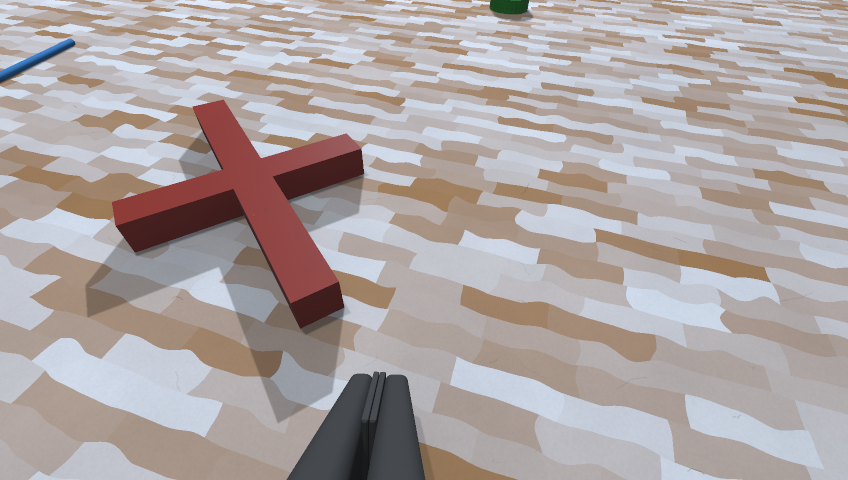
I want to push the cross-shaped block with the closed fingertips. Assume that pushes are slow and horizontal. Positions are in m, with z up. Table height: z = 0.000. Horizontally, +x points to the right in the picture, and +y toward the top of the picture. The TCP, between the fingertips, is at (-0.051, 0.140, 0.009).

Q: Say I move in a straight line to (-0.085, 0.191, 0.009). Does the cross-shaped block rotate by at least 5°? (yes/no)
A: no

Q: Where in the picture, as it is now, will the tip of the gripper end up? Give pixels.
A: (292, 253)

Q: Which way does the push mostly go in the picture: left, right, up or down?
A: up

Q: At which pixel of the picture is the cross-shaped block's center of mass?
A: (252, 186)
